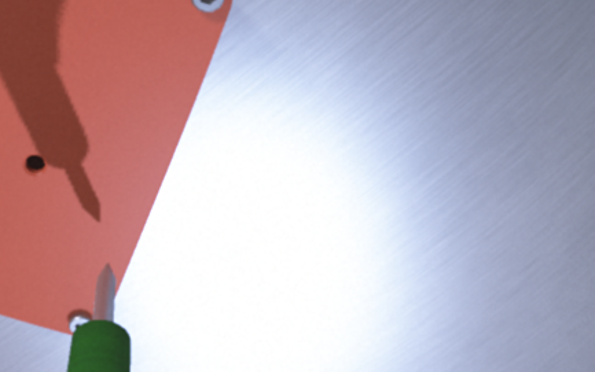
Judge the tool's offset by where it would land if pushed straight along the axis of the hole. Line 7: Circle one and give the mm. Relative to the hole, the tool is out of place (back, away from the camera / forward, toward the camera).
Back, away from the camera, 16.0 mm
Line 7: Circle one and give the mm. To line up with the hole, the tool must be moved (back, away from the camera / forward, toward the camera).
Forward, toward the camera, 16.0 mm
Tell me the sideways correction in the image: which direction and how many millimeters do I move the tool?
Left, 20.1 mm
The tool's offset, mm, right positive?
20.1 mm
